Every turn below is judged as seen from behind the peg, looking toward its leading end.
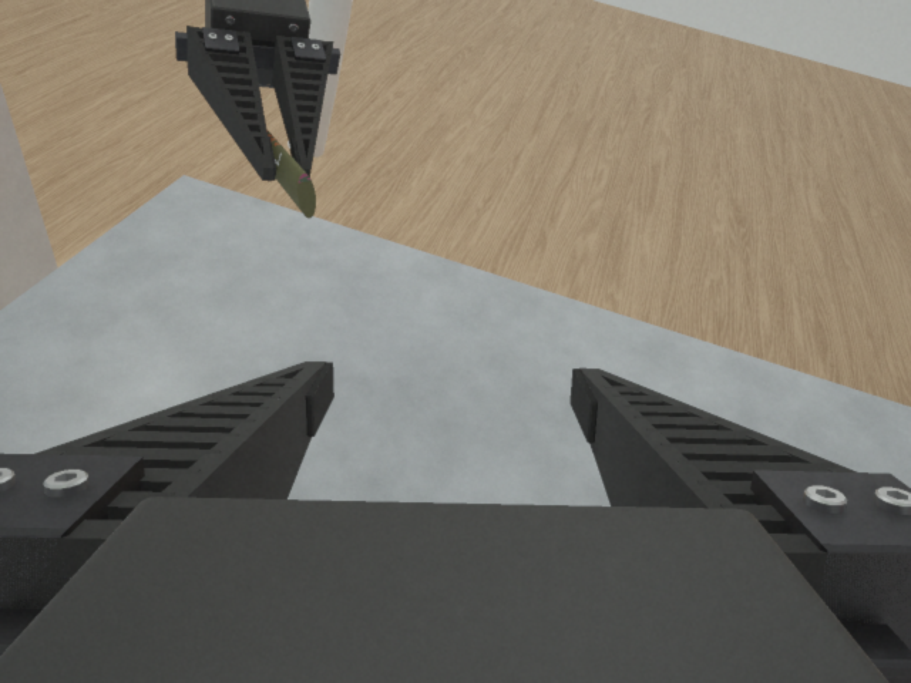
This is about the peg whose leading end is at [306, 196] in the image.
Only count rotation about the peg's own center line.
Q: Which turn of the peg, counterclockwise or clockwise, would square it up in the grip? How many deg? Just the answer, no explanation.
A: 10 degrees counterclockwise
